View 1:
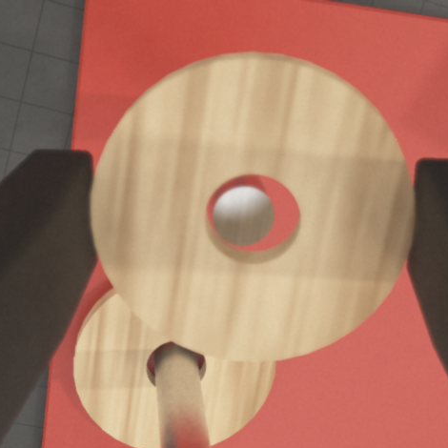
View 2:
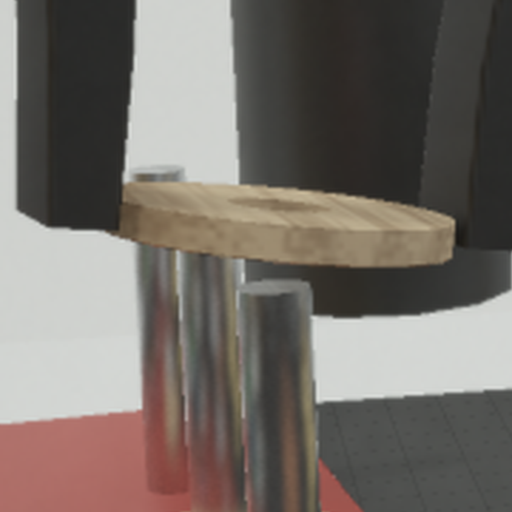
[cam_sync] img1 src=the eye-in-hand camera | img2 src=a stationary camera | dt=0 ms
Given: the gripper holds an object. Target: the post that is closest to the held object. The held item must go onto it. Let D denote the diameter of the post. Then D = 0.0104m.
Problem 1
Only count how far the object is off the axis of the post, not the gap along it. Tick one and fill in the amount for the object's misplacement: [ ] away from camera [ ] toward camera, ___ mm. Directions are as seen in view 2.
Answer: Toward camera, 4 mm
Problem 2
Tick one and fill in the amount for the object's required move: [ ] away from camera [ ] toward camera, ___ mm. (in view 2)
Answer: Away from camera, 4 mm
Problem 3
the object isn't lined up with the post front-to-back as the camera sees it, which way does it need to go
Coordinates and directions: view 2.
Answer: back, away from the camera
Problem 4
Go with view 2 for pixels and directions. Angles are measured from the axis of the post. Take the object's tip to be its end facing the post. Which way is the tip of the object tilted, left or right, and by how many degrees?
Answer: Left, 8 degrees
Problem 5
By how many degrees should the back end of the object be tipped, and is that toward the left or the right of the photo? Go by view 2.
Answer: 8°, toward the left.
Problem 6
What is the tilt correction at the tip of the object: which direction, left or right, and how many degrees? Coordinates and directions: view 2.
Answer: Right, 8°
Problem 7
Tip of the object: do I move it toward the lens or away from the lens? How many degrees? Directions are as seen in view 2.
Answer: Away from the lens, 3°
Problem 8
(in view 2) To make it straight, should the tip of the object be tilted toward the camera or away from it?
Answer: The tip should be tilted 3° away from the camera.
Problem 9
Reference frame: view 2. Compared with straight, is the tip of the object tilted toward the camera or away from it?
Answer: The tip is tilted 3° toward the camera.
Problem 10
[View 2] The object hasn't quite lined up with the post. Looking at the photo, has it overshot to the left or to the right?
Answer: It has overshot to the right.
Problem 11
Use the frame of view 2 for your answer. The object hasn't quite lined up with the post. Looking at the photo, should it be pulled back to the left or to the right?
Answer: It should be pulled back to the left.
